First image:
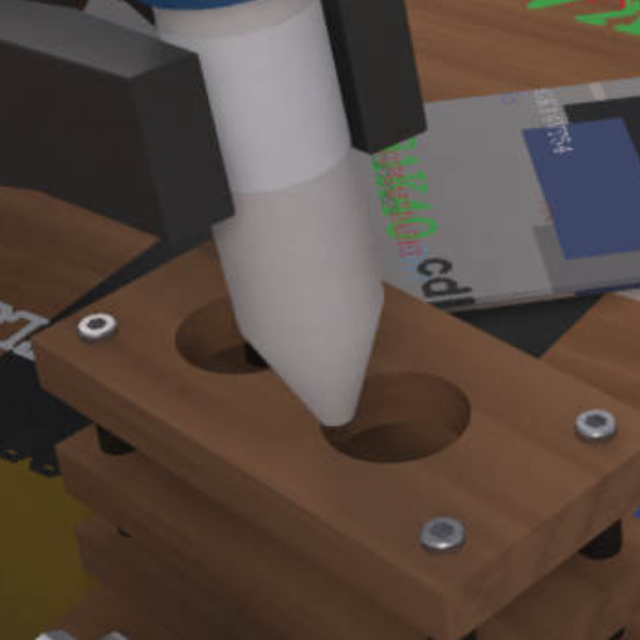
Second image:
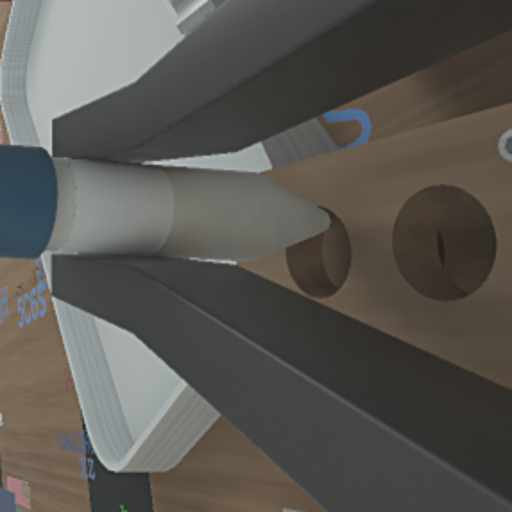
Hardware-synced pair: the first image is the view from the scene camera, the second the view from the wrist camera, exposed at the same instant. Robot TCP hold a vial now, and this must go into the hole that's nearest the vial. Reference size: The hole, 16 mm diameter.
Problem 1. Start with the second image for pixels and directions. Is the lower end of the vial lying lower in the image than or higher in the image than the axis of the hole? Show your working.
Tip at x=321, y=221, hole at x=316, y=252
Gap along the axis ≈ 1.3 mm
Pushed straight in, it lands at x=328, y=221
Its miss has a component of 30.7 px toward the top of the picture
Scale that way ≈ 5.86 px/mm
Offset = 30.7 / 5.86 = 5.2 mm
Answer: higher
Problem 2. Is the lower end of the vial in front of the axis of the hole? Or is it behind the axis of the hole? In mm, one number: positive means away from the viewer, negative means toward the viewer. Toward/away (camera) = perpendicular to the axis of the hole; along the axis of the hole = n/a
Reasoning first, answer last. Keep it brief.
The second image: tip at x=321, y=221, hole at x=316, y=252
The first image: tip at x=337, y=415, hole at x=395, y=415
Let g be the gap along the axis, d the offset away from the second image's camera, and s the offset downward in the second image
s ≈ -5.2 mm
In the second image it looks -0.8 mm out along the axis: 0.81 g + 0.59 d + 0.01 s = -0.8
In the first image it looks 0.7 mm out along the axis: 0.8 g - 0.49 d + 0.36 s = 0.7
Solving: g = 1.3 mm, d = -3.1 mm
Answer: -3.1
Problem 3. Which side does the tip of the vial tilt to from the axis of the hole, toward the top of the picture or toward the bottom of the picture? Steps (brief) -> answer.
Tip at x=321, y=221
50 mm back along its center line: x=36, y=203
If it were straight, that would be at x=27, y=220
The difference has a component of 16.2 px toward the top of the picture
At about 6.14 px/mm, that's 16.2 / 6.14 = 2.6 mm
Its rear end leans asin(2.6 / 50) = 3° that way, so its tip points toward the bottom of the picture
Answer: down
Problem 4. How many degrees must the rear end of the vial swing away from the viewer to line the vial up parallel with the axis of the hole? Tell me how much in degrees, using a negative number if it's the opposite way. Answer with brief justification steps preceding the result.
If it were straight, the vial would be seen about 54° from end-on
It's seen about 49° from end-on
Its rear end leans 54 - 49 = 5° toward the viewer, so its tip points away from the viewer
Answer: 5
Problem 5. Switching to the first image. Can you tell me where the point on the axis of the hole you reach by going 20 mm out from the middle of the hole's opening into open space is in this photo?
x=379, y=256
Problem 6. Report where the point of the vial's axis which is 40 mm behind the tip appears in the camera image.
x=253, y=70
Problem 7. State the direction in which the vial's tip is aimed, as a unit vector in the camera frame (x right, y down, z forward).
[0.14, 0.81, 0.56]
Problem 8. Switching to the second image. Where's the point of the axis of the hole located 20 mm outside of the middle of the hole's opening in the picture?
x=202, y=251
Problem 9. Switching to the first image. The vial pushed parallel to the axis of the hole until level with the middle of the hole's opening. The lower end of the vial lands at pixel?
x=338, y=425
